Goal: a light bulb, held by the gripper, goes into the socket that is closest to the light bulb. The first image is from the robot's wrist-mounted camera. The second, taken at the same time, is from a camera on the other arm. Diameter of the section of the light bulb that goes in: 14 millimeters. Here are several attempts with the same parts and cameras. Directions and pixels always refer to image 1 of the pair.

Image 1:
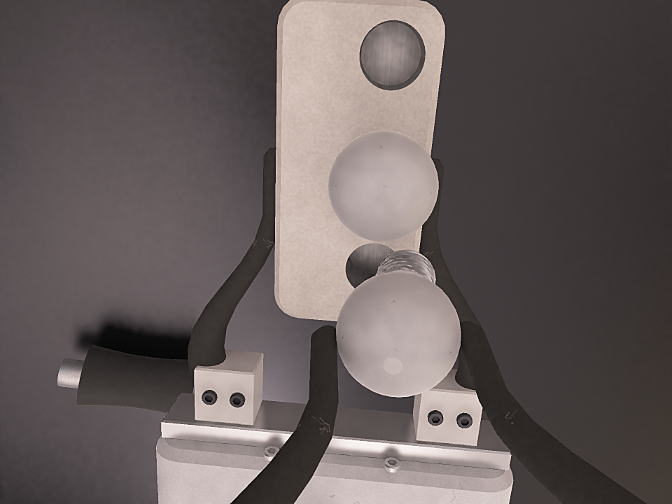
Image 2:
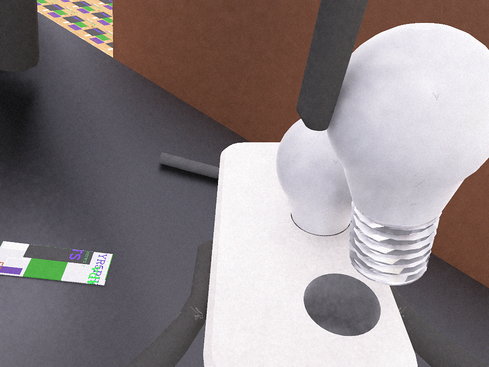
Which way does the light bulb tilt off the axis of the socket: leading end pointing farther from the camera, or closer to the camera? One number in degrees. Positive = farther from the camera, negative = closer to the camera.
2
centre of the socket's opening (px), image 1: x=373, y=269

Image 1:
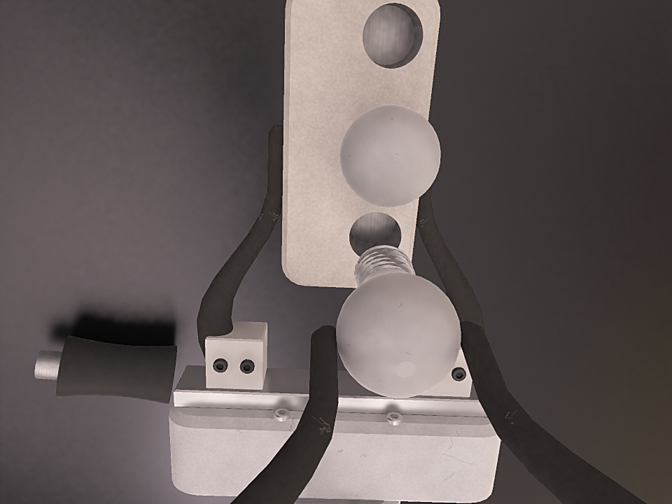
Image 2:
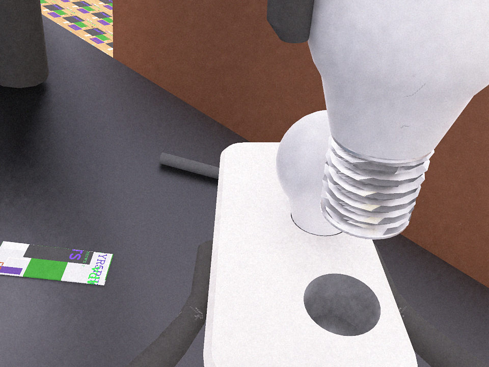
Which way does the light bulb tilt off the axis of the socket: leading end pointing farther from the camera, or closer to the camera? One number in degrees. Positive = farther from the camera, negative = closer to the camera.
0
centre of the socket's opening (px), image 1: x=375, y=237

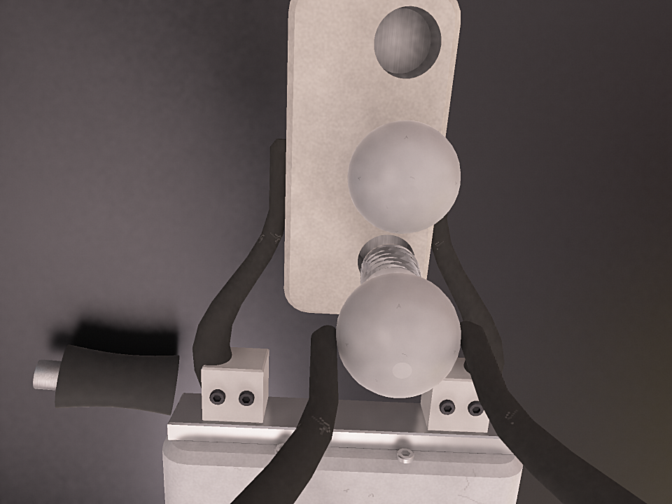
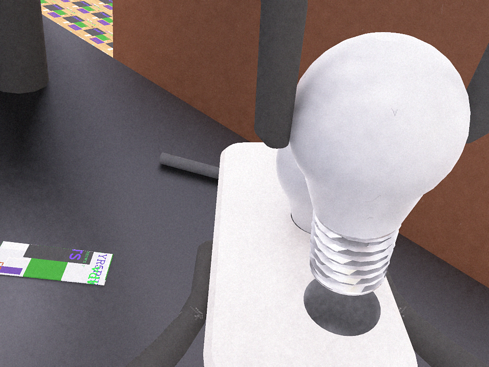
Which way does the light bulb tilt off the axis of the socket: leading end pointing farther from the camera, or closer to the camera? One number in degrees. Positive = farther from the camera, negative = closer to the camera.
0
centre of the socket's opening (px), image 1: x=386, y=261
